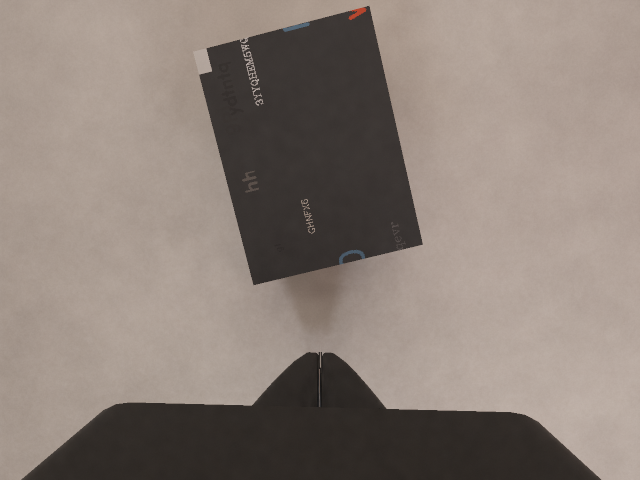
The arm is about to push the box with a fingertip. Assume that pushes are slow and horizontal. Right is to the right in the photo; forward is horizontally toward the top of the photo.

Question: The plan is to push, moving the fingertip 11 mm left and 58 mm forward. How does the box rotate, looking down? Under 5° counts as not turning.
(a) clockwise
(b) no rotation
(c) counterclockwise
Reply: a

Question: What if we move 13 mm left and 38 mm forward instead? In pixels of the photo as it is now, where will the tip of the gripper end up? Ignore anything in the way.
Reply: (288, 279)
